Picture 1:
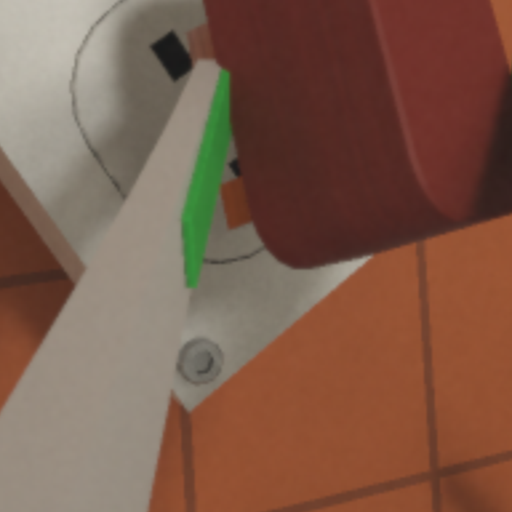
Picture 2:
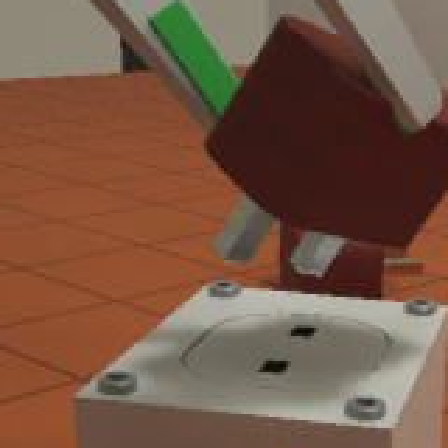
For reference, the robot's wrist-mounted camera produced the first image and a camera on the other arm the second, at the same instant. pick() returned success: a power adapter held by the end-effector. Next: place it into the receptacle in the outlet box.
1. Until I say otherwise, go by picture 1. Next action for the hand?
Swing the power adapter's rear end 21.6 deg toward the bottom of the picture and 23.6 deg to the near side, pivoting on its leading end. Turn it 30.5 deg counterclockwise, as seen from its rear end. Shift the power adapter 2.1 mm toward the top of the picture and 4.6 mm to the far side. Then push it straight in.

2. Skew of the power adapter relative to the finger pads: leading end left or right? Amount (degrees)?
48.7 deg left

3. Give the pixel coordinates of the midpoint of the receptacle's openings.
x=212, y=115

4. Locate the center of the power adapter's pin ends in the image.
x=214, y=129

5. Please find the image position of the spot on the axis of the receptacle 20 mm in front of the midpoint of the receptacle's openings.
x=257, y=120

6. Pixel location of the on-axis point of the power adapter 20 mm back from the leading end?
x=318, y=86

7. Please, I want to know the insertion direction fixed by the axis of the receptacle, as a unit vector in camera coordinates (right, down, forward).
[-0.44, 0.05, 0.90]

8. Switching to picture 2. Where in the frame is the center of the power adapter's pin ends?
x=267, y=263

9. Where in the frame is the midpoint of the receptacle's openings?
x=289, y=348

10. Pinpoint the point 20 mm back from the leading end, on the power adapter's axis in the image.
x=325, y=176

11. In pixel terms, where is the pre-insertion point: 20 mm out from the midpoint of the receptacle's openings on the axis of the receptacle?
x=290, y=245

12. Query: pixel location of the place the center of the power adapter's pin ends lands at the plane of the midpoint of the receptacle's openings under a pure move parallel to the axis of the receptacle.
x=267, y=343

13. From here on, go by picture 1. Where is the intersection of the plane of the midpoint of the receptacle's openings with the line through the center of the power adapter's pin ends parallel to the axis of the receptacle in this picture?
x=181, y=124
